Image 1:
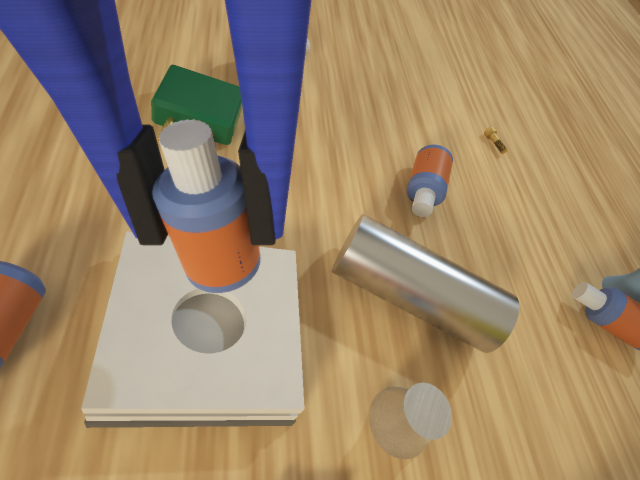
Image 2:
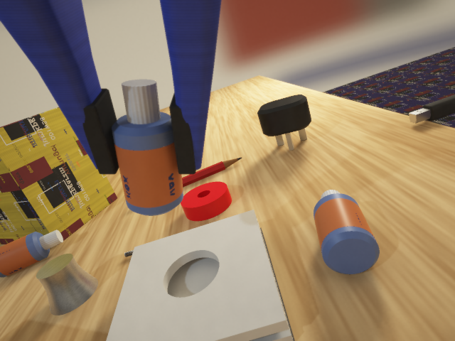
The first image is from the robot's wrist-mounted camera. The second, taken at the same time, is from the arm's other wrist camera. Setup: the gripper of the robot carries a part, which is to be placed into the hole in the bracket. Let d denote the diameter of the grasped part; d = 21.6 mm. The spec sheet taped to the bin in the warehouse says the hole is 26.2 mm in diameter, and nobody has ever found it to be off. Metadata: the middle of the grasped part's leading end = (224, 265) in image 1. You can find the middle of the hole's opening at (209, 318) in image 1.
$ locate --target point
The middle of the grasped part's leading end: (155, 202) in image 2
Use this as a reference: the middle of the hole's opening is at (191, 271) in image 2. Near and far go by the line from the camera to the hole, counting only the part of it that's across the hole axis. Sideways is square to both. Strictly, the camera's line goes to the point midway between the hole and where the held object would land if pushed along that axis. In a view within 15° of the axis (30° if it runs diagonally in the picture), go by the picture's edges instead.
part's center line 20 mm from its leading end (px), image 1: (210, 219)
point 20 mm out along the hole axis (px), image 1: (216, 290)
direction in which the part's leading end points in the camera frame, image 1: [0.00, 0.65, 0.76]
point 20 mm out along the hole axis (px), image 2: (173, 237)
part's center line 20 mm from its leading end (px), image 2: (149, 156)
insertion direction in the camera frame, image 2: [0.30, 0.85, 0.43]
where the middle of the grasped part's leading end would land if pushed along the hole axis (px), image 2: (190, 269)
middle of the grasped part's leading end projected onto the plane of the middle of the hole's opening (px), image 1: (210, 322)
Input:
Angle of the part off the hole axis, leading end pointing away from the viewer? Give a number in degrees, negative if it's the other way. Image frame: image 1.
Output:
-1
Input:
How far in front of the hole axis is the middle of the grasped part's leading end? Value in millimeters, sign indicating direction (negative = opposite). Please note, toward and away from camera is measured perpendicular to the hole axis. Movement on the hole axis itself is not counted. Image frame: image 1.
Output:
2
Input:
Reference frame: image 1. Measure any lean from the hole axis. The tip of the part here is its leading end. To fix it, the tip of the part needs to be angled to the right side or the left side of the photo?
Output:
It needs to be angled to the left side.
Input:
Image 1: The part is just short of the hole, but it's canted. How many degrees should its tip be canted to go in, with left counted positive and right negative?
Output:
+18°
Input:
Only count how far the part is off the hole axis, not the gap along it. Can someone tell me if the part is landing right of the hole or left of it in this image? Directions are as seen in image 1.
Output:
It's landing right of it.
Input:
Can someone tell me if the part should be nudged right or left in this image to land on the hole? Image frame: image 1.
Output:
It should be nudged left.
